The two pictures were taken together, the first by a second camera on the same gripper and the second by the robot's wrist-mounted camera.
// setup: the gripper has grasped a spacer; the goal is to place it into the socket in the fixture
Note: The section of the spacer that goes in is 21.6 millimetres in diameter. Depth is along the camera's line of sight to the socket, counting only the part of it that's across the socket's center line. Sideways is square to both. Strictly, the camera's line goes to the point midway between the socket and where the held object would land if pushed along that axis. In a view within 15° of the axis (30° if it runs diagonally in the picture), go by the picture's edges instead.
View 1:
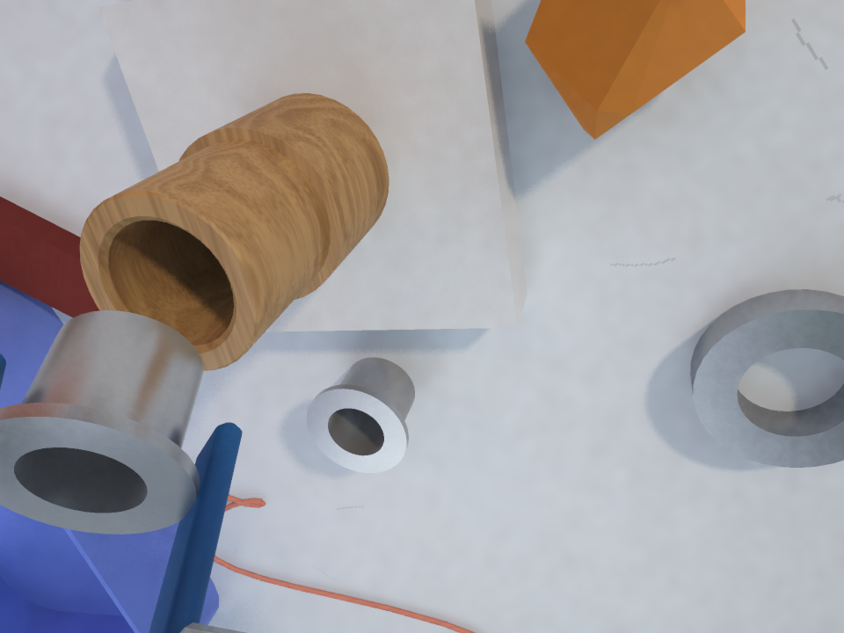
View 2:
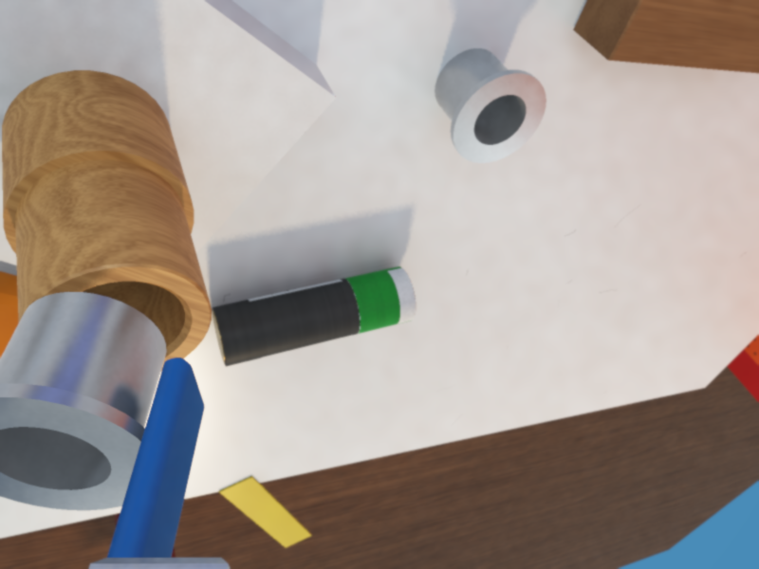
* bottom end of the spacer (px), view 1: (131, 360)
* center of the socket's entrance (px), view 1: (166, 288)
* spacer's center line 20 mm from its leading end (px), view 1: (85, 475)
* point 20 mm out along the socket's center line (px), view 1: (75, 359)
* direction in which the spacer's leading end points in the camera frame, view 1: [0.00, -0.71, 0.71]
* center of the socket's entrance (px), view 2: (121, 330)
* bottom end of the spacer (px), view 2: (95, 339)
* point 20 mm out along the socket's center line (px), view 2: (136, 425)
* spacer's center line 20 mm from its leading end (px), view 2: (50, 453)
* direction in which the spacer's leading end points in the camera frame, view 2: [0.00, -0.71, 0.71]
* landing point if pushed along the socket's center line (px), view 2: (91, 302)
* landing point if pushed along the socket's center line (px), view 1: (162, 333)
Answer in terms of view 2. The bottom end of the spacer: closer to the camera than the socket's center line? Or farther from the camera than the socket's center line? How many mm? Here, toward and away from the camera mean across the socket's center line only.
closer, 8.0 mm
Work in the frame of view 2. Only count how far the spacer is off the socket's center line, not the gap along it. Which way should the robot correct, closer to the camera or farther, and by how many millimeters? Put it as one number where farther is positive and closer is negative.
+8.0 mm
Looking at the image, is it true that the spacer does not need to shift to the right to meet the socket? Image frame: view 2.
No
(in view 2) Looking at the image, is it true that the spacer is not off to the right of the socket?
Yes
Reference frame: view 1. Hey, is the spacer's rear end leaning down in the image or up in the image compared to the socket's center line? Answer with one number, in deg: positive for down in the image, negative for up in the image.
21.4
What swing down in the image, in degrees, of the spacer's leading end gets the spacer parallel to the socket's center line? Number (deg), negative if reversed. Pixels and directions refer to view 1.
21.4
